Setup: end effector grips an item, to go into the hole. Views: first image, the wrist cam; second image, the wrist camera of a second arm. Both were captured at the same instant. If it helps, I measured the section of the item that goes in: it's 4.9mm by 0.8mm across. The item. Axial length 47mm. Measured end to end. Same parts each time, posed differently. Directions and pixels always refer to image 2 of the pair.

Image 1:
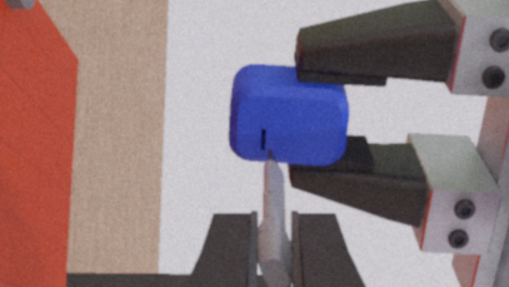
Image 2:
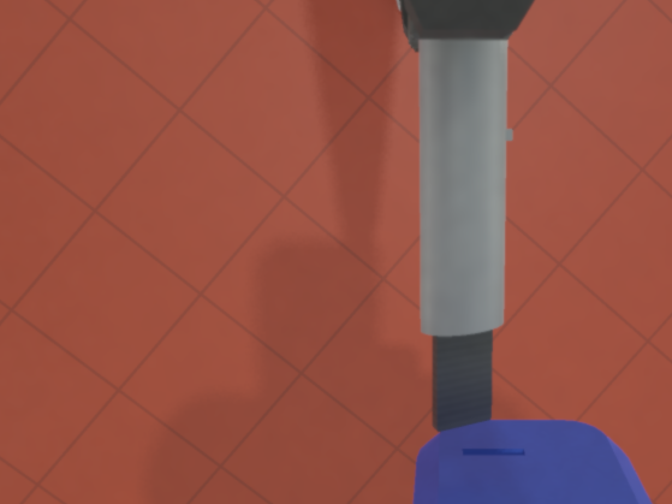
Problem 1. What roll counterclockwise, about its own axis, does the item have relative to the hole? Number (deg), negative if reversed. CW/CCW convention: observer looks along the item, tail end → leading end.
27
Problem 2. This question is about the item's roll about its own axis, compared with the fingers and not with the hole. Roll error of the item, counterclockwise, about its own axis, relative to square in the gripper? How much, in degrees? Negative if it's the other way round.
23
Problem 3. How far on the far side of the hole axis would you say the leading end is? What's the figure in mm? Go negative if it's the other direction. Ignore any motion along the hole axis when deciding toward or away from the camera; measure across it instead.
-3
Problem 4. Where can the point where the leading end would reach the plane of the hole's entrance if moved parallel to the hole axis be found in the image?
[462, 467]

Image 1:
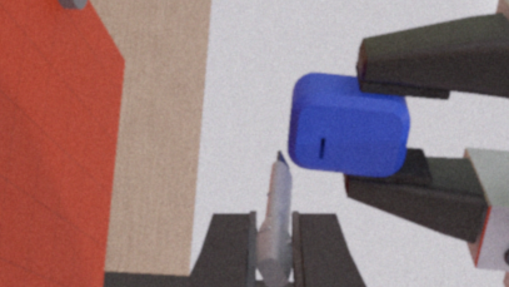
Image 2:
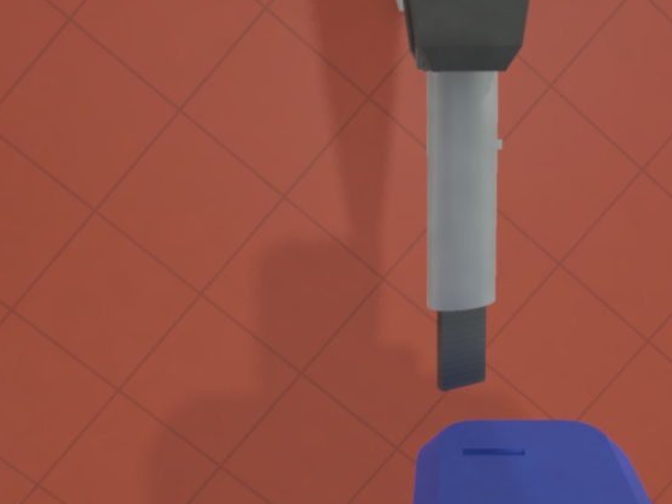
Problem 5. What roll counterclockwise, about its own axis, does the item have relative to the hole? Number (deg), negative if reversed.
31
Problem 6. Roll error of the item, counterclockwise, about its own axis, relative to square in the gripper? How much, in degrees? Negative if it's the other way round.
26
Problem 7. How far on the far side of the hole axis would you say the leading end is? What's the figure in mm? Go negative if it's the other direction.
8
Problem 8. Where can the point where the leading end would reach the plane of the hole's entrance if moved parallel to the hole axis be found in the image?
[461, 408]

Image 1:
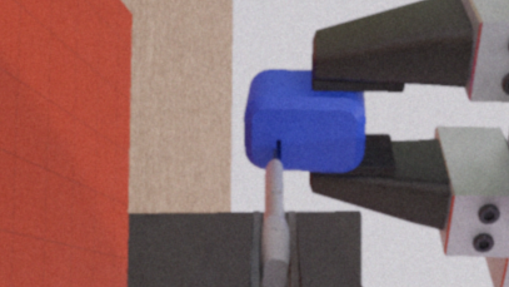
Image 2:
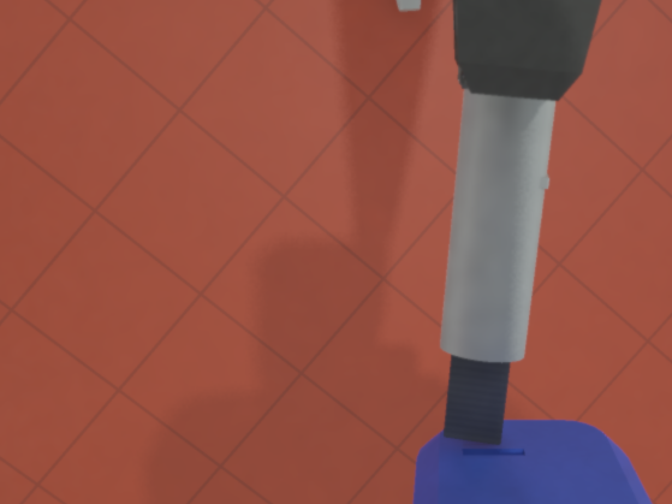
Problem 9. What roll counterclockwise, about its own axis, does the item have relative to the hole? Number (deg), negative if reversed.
-6
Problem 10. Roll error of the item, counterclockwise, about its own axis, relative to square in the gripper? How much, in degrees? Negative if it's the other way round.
-6
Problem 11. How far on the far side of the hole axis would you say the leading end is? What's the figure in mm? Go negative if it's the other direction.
1
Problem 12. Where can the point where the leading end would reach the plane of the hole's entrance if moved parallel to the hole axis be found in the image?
[472, 445]

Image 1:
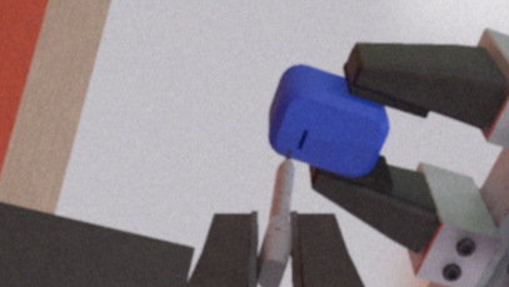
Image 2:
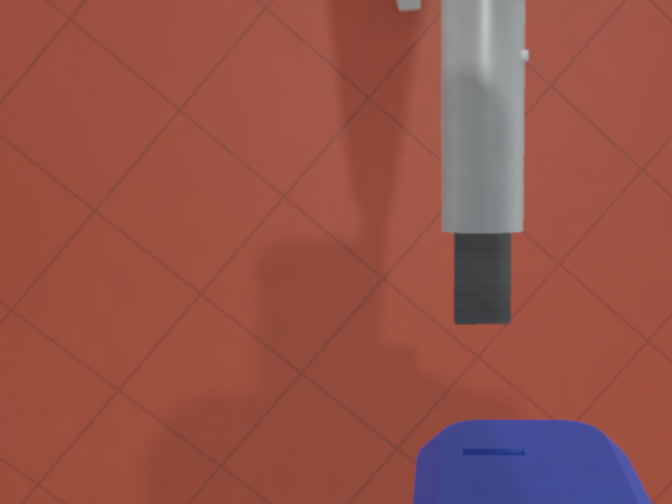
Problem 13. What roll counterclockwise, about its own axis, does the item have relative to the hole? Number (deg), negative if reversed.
3
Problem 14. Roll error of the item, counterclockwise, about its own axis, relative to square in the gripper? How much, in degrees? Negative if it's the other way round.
-15
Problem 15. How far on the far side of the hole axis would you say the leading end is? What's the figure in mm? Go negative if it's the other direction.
4
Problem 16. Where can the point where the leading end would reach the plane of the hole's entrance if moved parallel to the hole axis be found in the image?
[481, 431]

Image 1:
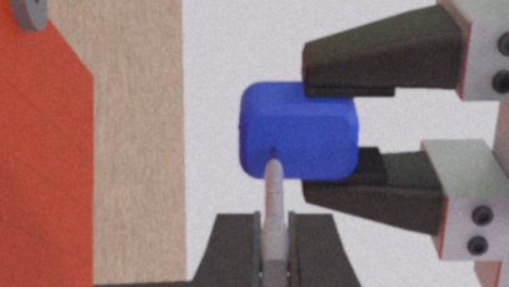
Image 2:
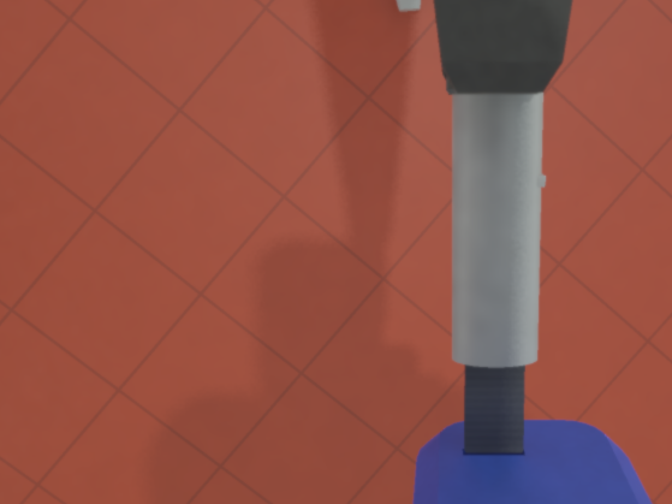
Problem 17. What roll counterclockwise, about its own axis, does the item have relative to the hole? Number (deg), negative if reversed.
0
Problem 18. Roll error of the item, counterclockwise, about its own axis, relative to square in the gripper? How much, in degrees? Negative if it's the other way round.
0
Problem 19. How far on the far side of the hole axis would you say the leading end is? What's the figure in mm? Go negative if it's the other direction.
0
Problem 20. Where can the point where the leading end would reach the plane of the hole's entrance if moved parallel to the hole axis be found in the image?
[493, 452]

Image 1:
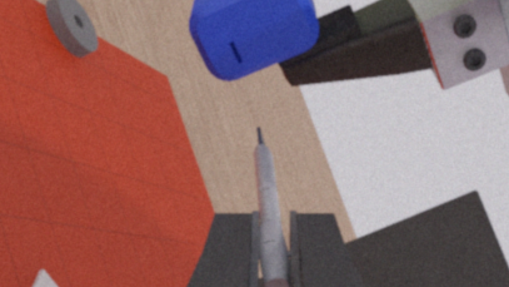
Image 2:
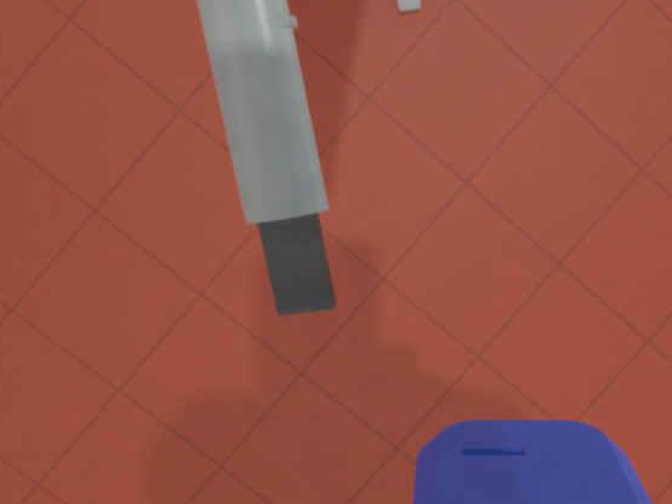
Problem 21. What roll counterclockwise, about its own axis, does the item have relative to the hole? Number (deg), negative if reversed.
-10
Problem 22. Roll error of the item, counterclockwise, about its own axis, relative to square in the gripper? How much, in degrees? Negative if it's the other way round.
13
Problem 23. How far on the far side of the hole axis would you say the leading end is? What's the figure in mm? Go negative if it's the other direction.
2
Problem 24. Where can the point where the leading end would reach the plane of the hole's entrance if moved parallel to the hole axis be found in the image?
[311, 448]
